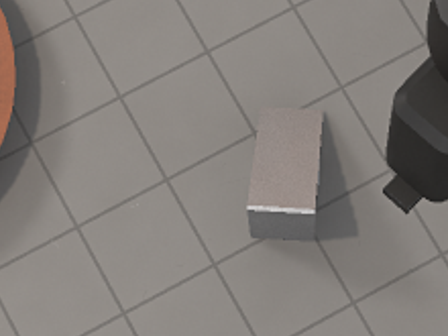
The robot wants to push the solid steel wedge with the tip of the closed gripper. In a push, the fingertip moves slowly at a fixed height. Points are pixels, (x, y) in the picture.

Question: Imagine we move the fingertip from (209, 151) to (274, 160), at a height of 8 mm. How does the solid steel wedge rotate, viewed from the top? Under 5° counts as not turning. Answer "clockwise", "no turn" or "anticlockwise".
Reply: clockwise
